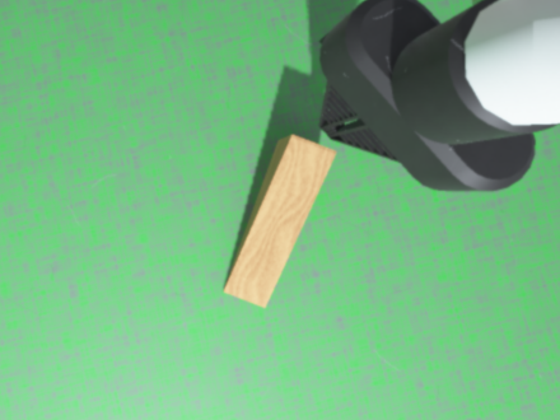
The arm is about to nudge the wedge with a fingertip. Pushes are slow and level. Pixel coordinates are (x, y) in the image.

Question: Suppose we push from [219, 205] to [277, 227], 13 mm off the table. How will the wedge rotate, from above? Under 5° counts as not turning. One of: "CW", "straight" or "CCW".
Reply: CCW

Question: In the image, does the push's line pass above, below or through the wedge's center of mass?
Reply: Below it

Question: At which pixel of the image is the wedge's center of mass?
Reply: [283, 201]

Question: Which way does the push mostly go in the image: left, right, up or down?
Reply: right
